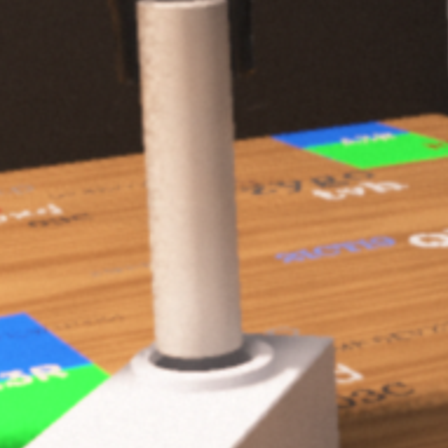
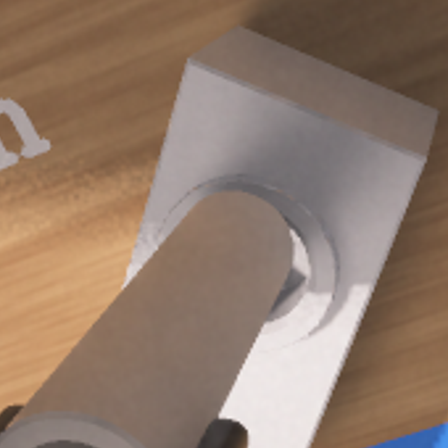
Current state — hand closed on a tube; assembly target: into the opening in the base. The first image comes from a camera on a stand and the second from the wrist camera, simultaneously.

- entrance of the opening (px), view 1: (203, 355)
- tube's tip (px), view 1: (199, 344)
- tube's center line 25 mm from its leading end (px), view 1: (195, 262)
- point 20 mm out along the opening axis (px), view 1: (199, 289)
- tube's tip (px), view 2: (237, 246)
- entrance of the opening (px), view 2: (245, 270)
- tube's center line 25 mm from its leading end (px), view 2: (210, 288)
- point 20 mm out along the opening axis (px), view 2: (224, 303)
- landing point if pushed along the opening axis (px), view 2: (239, 243)
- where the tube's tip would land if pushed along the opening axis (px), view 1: (199, 349)

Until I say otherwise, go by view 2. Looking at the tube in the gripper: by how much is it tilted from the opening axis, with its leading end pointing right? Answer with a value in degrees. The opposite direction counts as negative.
-0.5

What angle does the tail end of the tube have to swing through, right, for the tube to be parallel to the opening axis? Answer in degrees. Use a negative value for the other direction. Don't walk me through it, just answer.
-0.5

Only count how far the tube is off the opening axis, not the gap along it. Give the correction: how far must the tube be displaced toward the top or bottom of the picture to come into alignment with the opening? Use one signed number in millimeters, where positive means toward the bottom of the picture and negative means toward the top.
+6.2 mm
